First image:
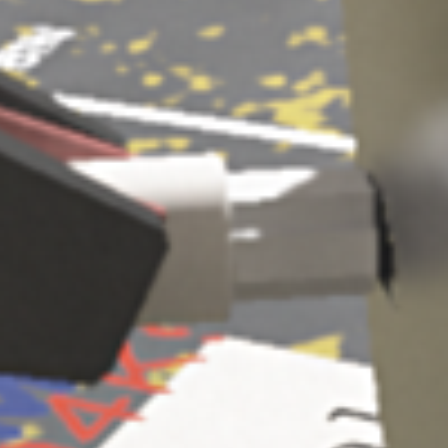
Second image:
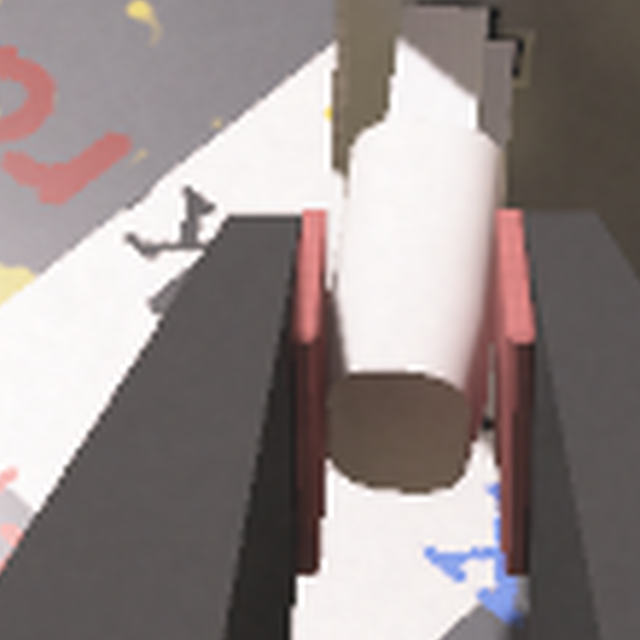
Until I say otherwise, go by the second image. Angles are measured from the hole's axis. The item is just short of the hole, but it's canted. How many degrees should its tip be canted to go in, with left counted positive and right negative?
+5.4°

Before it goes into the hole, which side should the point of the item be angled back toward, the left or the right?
It should be angled back toward the left.

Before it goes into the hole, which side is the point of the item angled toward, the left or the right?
It's angled toward the right.

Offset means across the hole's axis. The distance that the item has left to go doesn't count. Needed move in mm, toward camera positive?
-1 mm

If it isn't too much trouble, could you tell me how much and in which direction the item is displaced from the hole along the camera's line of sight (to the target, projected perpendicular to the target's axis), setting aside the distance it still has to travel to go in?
1 mm toward the camera

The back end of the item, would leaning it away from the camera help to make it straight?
Yes

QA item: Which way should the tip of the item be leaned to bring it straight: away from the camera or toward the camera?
The tip should be leaned 5.3° toward the camera.
